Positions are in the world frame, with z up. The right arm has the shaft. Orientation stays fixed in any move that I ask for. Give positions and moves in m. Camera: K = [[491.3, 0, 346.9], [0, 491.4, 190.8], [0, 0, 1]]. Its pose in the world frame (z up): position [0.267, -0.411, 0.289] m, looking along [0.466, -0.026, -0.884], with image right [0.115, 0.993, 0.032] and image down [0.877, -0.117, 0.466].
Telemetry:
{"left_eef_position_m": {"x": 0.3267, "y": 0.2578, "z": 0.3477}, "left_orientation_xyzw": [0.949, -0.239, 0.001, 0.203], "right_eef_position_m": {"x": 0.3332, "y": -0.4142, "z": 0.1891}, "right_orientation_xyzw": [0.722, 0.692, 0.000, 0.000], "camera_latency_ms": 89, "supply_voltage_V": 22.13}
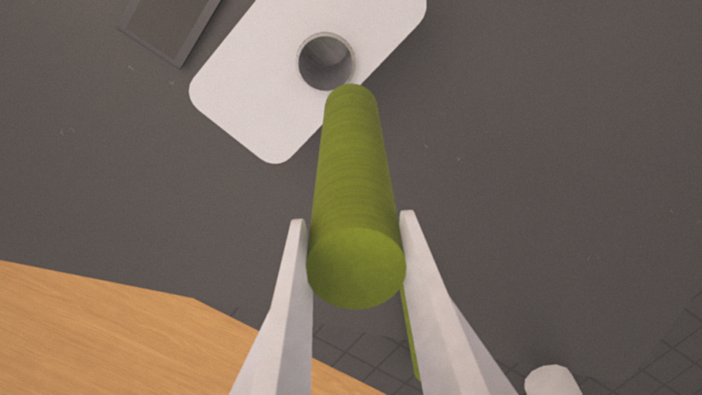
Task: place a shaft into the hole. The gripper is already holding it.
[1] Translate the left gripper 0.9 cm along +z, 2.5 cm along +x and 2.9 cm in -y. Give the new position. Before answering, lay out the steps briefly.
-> Now at {"x": 0.3267, "y": 0.2578, "z": 0.3477}
Move by {"x": 0.0250, "y": -0.0290, "z": 0.0090}
x: 0.3267 + 0.0250 = 0.3517
y: 0.2578 - 0.0290 = 0.2288
z: 0.3477 + 0.0090 = 0.3567
=> {"x": 0.3517, "y": 0.2288, "z": 0.3567}
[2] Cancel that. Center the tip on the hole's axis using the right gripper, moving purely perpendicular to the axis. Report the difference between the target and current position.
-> {"x": -0.0129, "y": -0.0091, "z": 0.0000}
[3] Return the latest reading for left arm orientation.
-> [0.949, -0.239, 0.001, 0.203]
